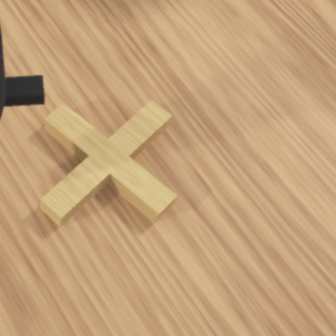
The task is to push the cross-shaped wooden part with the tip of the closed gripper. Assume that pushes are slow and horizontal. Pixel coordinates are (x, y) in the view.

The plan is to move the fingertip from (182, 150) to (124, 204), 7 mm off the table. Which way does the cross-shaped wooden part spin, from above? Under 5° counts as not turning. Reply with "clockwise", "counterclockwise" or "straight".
clockwise
